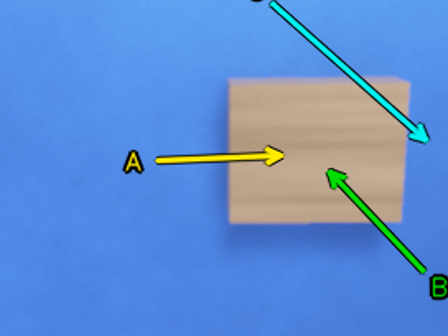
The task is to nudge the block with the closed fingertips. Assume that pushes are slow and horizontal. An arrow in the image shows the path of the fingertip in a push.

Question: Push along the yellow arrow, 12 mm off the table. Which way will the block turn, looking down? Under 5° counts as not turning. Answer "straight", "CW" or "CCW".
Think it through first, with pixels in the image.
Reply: The push goes from [158, 160] to [280, 155].
In the image, it goes mostly right.
The center of mass is at [313, 149].
The push's line passes through the center of mass.
Pushing right, through the center of mass, slides it with almost no turn.
Answer: straight
